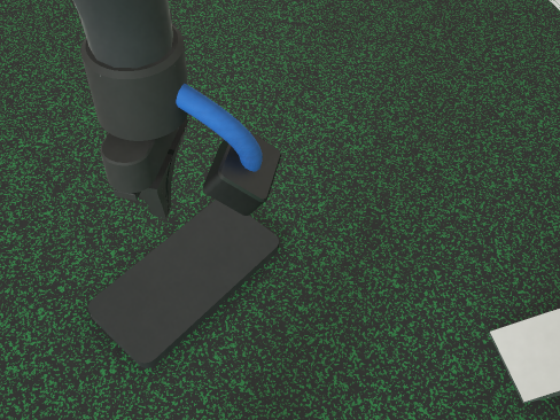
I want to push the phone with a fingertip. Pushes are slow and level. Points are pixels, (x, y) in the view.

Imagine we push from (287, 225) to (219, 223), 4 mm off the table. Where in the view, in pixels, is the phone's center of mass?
(187, 275)

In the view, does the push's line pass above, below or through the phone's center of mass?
Above it

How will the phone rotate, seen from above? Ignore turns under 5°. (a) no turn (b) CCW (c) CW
b
